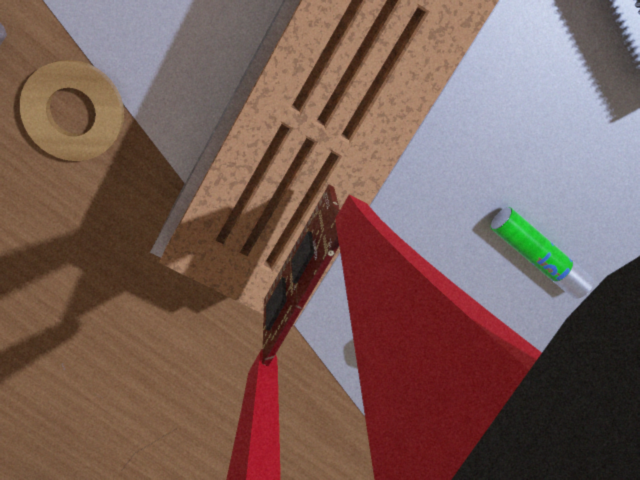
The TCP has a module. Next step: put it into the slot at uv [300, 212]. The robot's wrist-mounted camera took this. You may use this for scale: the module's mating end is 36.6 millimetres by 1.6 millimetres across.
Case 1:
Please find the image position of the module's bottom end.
[297, 244]
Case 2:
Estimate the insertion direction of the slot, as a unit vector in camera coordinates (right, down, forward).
[-0.05, -0.35, 0.94]
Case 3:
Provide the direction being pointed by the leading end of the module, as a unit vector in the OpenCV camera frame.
[-0.06, -0.40, 0.92]
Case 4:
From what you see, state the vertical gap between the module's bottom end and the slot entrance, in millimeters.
11.7
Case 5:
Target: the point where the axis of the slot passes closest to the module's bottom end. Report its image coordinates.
[301, 227]
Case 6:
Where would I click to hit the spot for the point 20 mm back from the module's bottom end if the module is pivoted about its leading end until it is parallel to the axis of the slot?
[299, 274]
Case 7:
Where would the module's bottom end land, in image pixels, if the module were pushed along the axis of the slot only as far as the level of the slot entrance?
[297, 229]
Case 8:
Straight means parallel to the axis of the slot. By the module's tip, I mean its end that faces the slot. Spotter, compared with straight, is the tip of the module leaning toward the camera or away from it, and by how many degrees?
Toward the camera, 3°
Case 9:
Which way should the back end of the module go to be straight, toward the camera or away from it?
Toward the camera, by 3°.
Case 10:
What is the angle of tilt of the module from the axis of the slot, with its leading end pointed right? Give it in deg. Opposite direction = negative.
-1
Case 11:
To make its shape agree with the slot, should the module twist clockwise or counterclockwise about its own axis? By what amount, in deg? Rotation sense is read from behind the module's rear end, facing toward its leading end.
2° clockwise
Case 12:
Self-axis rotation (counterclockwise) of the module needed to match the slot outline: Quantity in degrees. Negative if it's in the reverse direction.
-2
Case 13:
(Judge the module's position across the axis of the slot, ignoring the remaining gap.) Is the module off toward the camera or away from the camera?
away from the camera
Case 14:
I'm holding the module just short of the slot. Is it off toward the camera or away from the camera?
It's off away from the camera.
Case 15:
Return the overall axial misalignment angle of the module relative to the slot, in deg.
3
